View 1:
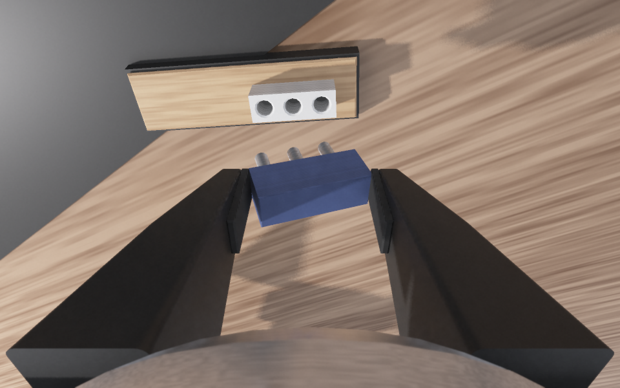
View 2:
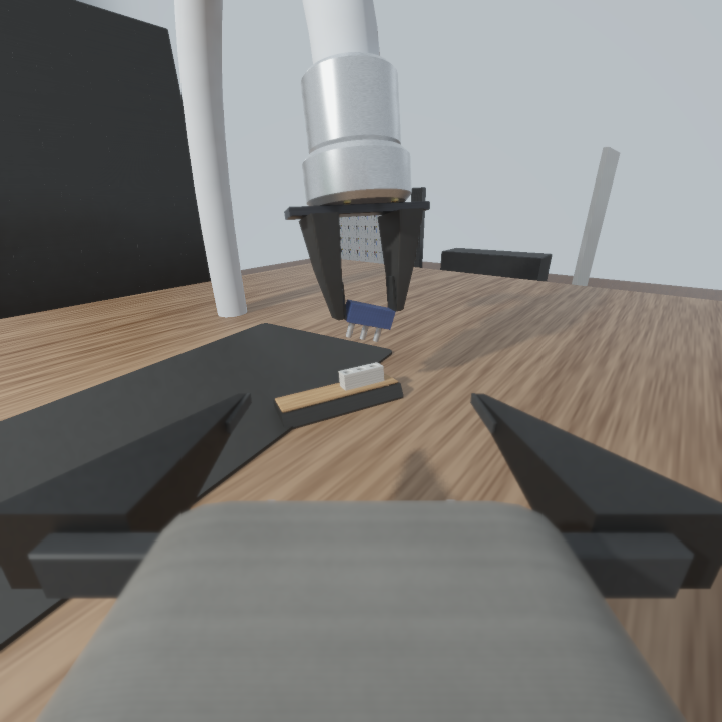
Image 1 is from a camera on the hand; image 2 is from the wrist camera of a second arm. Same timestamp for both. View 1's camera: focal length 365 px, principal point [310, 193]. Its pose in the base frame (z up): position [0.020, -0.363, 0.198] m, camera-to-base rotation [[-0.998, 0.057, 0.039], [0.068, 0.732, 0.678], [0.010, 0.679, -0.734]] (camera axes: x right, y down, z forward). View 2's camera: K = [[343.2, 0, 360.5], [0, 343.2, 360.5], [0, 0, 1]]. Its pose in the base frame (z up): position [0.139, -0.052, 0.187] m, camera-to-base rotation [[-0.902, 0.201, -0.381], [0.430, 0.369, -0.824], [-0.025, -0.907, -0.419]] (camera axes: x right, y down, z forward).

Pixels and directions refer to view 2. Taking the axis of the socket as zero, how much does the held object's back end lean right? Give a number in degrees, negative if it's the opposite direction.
19

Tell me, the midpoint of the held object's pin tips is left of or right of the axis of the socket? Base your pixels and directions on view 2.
right

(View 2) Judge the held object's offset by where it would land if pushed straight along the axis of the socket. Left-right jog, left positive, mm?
3.0 mm

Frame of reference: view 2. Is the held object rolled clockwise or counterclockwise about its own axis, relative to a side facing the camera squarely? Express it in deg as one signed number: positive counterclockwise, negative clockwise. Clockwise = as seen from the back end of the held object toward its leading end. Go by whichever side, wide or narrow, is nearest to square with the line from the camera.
25

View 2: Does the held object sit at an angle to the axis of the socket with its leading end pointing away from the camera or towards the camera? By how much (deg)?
0°

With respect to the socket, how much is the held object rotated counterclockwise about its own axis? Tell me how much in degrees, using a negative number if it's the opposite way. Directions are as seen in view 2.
-4

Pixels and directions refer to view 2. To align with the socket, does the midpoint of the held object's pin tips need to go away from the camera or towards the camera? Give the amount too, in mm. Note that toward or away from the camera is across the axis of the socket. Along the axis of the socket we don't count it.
away, 6.0 mm

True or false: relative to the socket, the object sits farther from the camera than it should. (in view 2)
False

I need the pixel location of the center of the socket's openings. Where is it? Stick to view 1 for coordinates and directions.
[293, 106]

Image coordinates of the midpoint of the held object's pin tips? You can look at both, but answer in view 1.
[293, 152]

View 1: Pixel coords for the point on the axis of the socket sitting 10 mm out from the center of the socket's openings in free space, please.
[292, 116]

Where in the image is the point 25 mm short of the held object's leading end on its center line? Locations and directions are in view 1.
[314, 196]

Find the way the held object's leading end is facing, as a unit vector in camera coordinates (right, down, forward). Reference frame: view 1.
[-0.31, -0.64, 0.70]

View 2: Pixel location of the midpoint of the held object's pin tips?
[362, 338]

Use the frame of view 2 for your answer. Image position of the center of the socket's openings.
[361, 368]

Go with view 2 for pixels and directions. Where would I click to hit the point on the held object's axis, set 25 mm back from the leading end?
[370, 308]

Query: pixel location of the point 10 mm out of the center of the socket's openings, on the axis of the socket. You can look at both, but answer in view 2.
[360, 357]

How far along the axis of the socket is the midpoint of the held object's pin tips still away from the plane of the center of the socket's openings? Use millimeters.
27.0 mm

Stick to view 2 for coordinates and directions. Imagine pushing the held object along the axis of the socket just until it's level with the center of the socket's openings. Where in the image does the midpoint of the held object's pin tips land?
[364, 370]

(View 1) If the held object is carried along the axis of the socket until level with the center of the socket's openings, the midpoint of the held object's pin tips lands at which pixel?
[295, 121]

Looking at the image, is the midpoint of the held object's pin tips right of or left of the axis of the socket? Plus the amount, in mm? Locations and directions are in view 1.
right, 1.5 mm
